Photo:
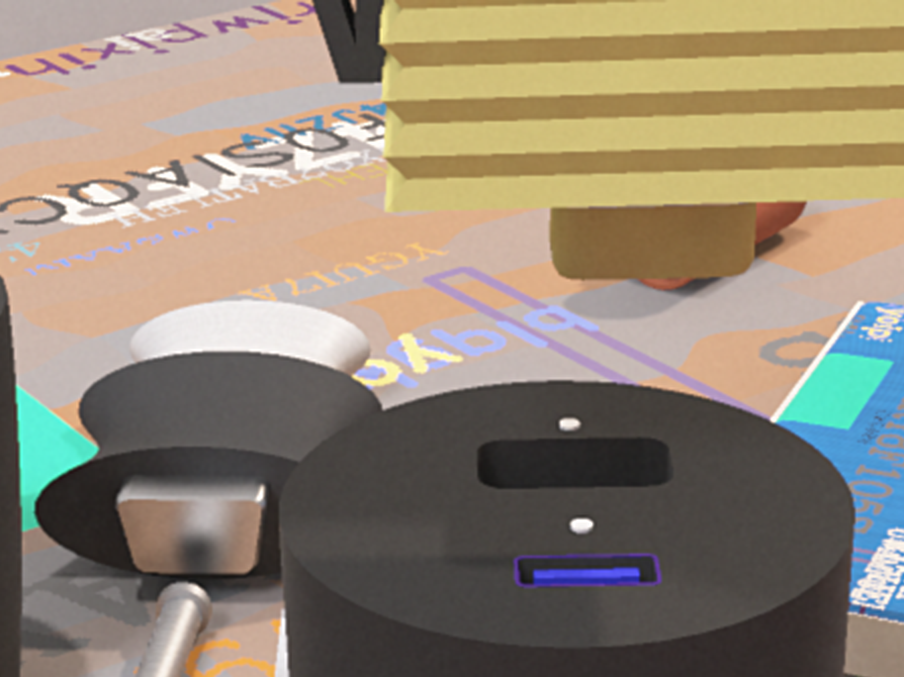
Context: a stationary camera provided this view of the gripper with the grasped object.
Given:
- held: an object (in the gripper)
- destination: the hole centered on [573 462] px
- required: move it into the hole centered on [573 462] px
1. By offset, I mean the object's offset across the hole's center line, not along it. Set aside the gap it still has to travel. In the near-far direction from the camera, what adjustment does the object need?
Move it farther from the camera.

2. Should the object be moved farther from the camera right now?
Yes

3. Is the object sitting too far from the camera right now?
No

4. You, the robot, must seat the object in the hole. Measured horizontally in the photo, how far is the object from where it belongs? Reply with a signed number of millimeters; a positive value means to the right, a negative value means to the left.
+7.0 mm
